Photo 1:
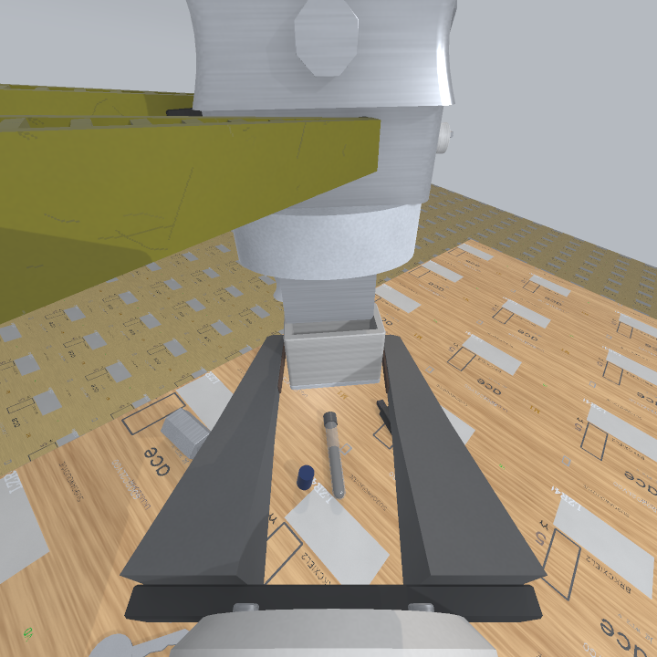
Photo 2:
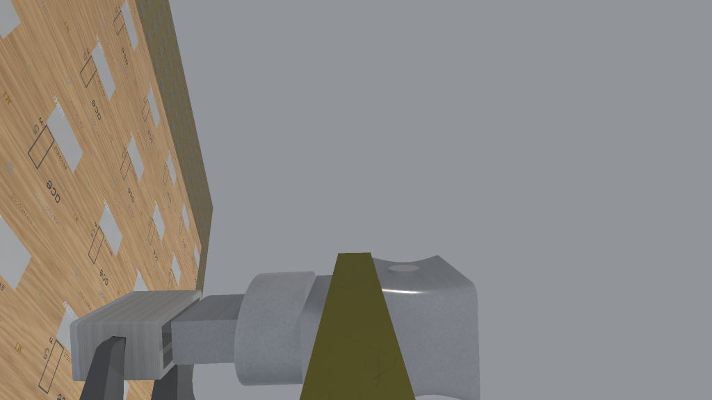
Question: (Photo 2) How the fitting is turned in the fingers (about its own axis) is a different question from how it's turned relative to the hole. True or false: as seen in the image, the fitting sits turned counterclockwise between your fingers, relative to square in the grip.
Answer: False
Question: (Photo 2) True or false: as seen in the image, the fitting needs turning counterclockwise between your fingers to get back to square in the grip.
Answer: True
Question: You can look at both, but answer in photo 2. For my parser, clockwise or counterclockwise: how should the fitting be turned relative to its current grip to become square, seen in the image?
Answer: counterclockwise
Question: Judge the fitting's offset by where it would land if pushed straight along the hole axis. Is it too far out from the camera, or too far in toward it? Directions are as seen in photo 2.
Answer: Too far in toward the camera, 1.9 mm.
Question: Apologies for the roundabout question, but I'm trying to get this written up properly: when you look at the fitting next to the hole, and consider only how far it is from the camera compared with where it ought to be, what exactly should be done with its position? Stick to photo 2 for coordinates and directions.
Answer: Move it farther from the camera
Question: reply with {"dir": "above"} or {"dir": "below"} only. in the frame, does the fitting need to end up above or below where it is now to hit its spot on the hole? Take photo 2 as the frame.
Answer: {"dir": "below"}
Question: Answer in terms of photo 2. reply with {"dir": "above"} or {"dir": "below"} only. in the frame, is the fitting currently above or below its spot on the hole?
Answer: {"dir": "above"}
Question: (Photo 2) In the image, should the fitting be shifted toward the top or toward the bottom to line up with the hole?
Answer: Toward the bottom
